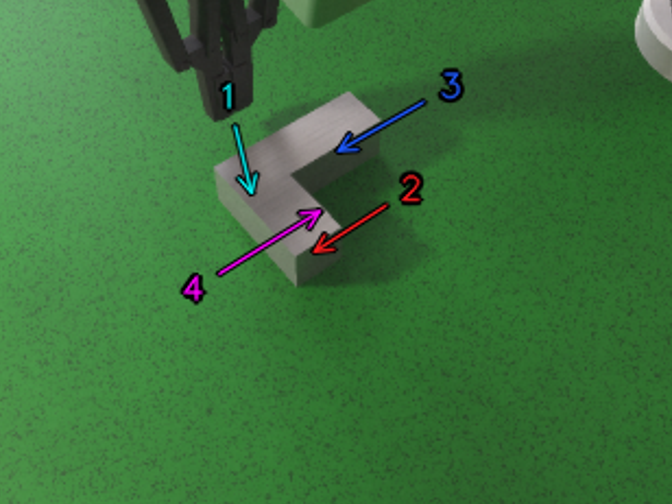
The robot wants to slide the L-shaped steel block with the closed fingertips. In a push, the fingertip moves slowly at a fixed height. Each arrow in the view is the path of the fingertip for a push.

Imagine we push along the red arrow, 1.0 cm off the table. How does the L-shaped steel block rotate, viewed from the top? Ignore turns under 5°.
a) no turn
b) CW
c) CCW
b
